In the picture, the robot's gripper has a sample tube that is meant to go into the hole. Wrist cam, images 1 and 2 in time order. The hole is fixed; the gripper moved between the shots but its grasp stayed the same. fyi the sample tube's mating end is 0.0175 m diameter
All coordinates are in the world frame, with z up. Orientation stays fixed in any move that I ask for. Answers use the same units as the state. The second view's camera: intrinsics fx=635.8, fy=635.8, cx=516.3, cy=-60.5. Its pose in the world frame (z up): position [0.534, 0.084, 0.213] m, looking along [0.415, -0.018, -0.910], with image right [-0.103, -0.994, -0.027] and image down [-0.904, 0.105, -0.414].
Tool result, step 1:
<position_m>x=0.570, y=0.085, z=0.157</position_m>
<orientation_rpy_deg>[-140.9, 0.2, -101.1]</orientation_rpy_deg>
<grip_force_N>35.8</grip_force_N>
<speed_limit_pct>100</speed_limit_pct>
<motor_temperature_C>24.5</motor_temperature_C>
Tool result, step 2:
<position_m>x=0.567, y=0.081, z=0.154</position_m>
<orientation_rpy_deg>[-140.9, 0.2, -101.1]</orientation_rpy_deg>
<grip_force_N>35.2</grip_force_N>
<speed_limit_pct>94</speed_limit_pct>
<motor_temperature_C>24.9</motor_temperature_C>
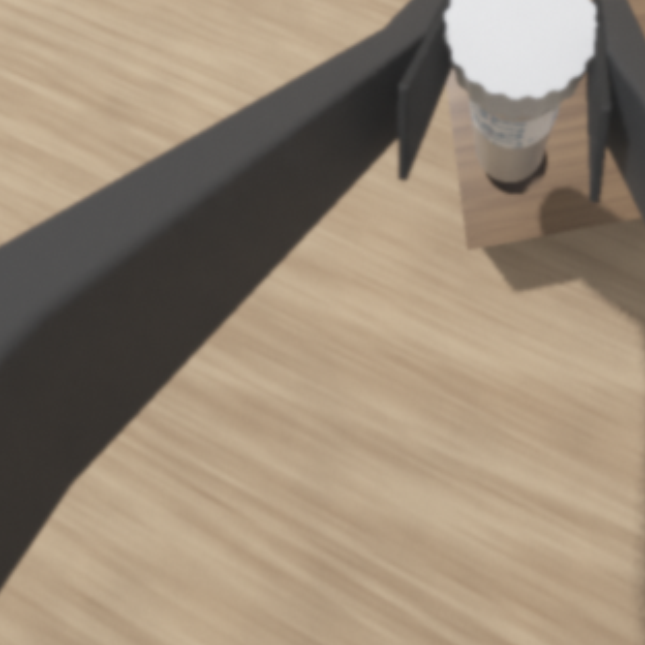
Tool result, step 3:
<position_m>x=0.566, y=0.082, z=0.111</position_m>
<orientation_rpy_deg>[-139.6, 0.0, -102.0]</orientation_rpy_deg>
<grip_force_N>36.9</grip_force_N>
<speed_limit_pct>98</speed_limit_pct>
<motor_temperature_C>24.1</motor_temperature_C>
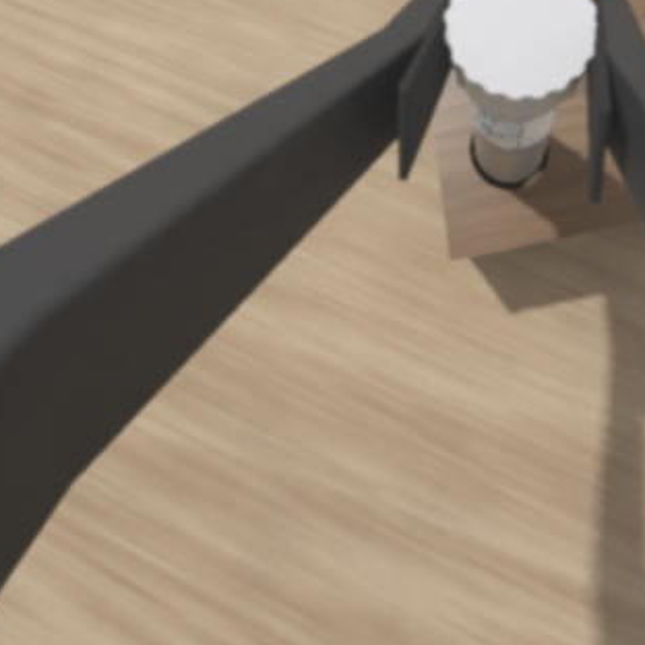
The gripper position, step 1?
x=0.570, y=0.085, z=0.157
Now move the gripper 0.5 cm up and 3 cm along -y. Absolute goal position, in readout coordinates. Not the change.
x=0.566, y=0.052, z=0.116
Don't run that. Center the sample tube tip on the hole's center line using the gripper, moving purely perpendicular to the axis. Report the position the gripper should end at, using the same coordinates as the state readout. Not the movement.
x=0.566, y=0.082, z=0.111
